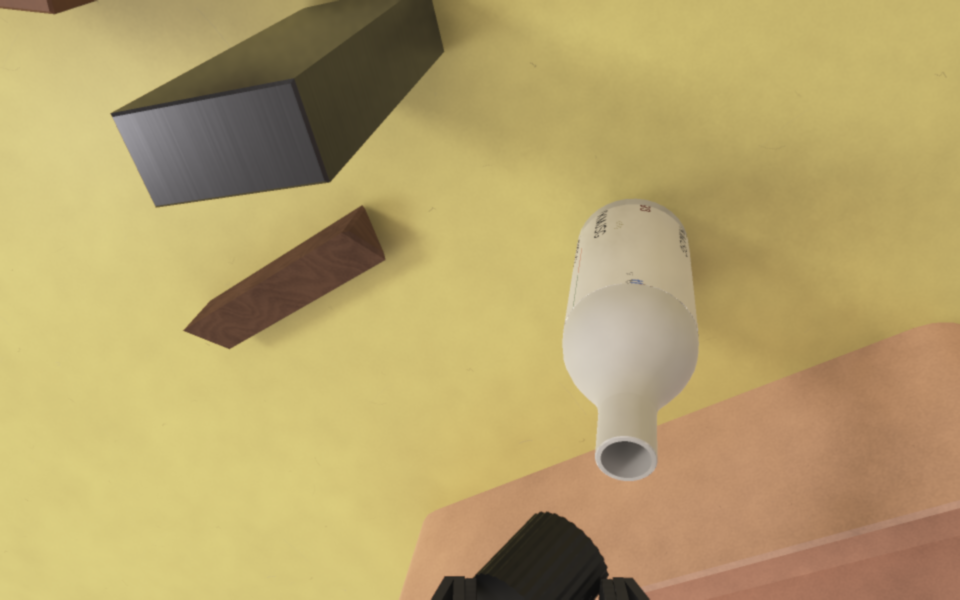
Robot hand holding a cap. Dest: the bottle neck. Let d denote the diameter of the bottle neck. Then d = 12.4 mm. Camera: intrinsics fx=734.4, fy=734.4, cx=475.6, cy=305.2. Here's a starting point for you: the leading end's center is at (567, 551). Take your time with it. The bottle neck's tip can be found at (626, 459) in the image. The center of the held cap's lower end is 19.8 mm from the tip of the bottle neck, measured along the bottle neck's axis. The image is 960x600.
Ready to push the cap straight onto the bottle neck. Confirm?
No. Tilt the cap's tail end 30.6 deg to the right and 2.4 deg nearer to the camera, pivoting on its leading end. Shift the cap 9.9 mm to the right and 5.4 mm nearer to the camera. Then slide it straight on.
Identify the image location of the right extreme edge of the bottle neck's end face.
(657, 463)
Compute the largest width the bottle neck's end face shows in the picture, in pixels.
63
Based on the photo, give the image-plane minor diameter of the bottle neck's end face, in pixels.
44
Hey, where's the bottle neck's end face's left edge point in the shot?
(595, 456)
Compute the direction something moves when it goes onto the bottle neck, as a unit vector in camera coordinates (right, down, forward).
[0.19, -0.54, 0.82]
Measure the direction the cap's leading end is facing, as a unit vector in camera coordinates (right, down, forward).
[0.66, -0.46, 0.59]
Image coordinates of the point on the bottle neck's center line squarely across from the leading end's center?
(623, 538)
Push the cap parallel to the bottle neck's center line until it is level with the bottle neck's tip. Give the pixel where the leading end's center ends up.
(575, 473)
